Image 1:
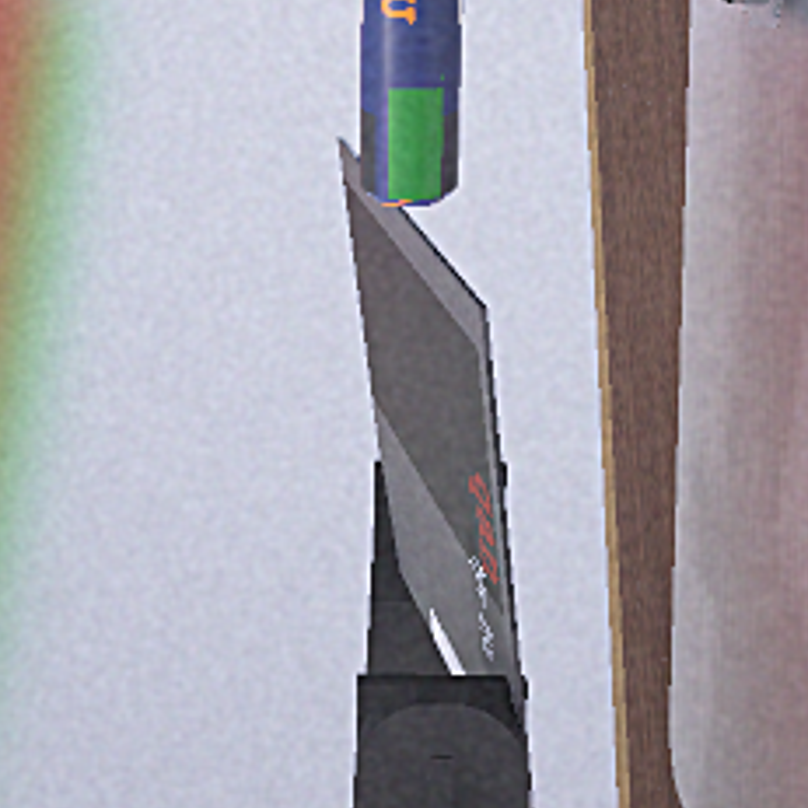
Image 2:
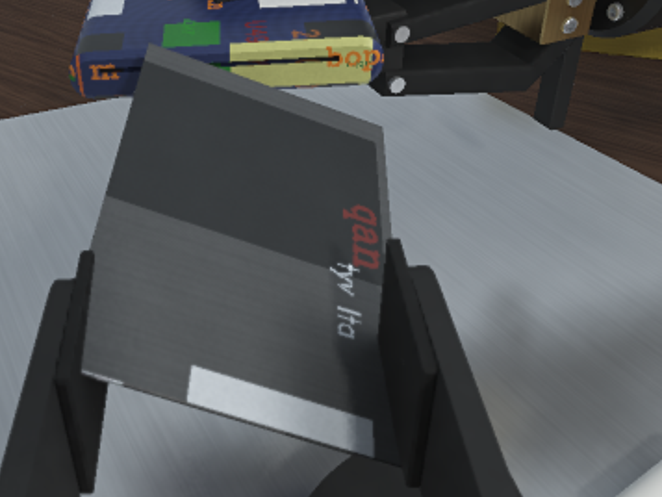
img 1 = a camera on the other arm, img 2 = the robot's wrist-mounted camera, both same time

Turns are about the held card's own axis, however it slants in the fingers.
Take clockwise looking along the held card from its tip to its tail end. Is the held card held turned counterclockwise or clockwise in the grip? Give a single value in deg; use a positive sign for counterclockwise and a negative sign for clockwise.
23

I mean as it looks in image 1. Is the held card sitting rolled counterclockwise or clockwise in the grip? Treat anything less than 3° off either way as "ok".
Counterclockwise

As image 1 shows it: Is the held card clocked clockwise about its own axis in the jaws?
No

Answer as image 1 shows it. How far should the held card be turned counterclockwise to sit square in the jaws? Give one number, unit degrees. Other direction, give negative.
-23
